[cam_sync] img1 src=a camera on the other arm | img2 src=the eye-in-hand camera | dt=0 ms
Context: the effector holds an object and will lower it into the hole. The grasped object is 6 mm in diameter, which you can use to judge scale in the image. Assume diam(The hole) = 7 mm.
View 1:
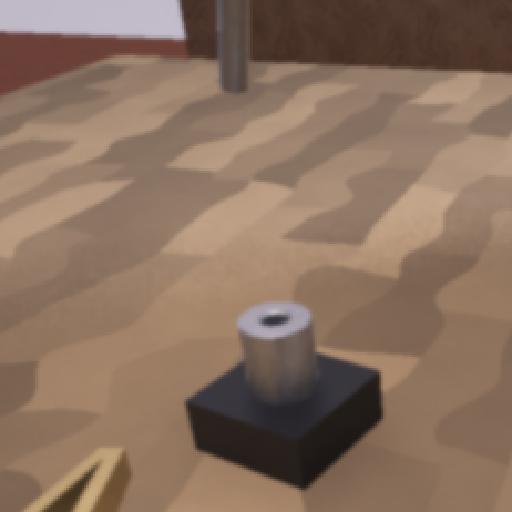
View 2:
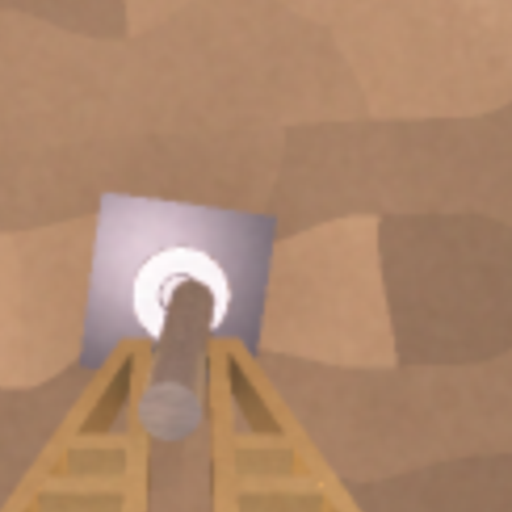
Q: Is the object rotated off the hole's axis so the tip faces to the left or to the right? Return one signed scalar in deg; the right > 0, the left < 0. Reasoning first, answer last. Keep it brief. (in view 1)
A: Tip at (234, 86)
10 mm back along its center line: (233, 36)
If it were straight, that would be at (226, 32)
The difference has a component of 7.0 px to the right
At about 5.17 px/mm, that's 7.0 / 5.17 = 1.4 mm
Its back end leans asin(1.4 / 10) = 8° that way, so its tip points to the left
So: -8
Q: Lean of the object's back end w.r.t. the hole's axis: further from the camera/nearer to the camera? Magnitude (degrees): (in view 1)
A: nearer, 12°
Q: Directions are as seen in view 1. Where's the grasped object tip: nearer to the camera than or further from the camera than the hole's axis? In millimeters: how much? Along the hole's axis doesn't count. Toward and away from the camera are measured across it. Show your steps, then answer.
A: Tip at (234, 86), hole at (274, 318)
Gap along the axis ≈ 52.2 mm
Pushed straight in, it lands at (269, 317)
Its miss has a component of 1.6 px further from the camera
Scale that way ≈ 1.89 px/mm
Offset = 1.6 / 1.89 = 0.8 mm
So: further, 0.8 mm
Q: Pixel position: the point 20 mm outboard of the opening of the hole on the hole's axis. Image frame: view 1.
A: (262, 238)
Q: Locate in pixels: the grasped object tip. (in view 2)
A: (192, 300)
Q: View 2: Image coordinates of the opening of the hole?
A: (180, 295)
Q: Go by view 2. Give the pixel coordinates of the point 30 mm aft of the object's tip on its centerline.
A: (175, 381)
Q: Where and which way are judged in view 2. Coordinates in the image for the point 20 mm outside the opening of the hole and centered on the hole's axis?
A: (184, 300)
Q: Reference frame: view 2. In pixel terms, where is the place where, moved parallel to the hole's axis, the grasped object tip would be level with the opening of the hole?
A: (180, 287)
